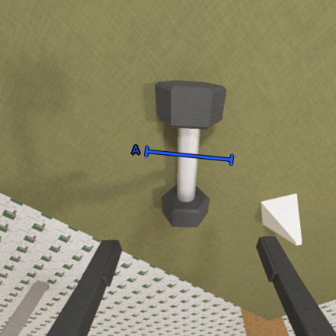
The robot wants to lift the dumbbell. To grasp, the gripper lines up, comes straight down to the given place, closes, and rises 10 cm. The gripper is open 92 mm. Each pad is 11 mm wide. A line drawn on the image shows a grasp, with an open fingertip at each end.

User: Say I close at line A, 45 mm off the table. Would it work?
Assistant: No
